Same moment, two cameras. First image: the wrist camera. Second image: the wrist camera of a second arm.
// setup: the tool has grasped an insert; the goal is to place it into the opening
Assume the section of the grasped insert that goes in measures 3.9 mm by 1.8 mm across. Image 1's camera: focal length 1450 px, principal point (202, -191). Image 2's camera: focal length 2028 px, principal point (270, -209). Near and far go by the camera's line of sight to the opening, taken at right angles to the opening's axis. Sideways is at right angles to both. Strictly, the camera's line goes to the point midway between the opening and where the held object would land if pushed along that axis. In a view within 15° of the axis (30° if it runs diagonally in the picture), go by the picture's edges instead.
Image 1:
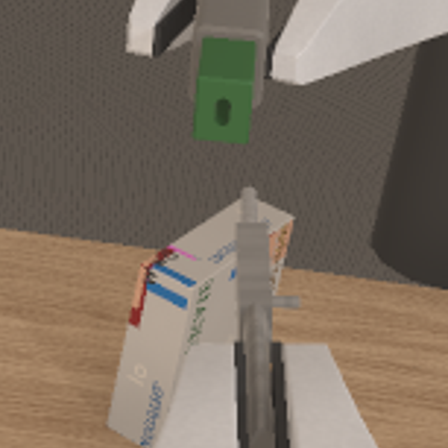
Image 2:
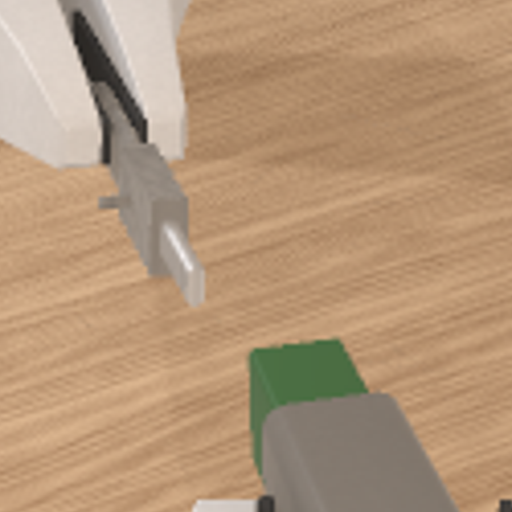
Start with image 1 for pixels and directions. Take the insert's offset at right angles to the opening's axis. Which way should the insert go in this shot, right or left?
It should go left.
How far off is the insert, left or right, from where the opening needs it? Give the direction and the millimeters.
4 mm right
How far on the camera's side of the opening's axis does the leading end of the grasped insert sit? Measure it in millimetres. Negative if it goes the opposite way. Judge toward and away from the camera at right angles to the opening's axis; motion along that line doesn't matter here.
1
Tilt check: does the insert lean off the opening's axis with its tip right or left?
left
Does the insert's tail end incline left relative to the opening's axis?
no
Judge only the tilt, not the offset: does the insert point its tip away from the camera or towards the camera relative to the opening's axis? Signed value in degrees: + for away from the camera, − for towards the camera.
1
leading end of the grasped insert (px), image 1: (249, 199)
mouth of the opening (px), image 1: (222, 112)
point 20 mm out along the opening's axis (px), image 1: (213, 197)
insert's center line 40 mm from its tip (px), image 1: (260, 438)
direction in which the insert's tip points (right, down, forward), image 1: [0.00, -0.31, 0.95]
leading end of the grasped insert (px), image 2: (196, 287)
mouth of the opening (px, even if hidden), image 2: (295, 397)
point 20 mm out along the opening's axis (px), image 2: (244, 289)
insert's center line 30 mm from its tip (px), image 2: (125, 158)
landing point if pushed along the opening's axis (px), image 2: (243, 398)
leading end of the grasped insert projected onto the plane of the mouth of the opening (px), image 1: (254, 111)
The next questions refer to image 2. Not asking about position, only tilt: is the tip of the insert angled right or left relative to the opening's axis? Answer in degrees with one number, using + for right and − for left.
3
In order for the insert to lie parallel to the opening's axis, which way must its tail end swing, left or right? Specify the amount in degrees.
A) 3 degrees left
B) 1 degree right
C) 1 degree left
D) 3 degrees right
D
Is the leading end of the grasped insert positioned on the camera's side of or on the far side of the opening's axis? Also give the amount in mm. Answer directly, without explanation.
camera's side, 2 mm
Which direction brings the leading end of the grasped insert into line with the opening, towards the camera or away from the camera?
away
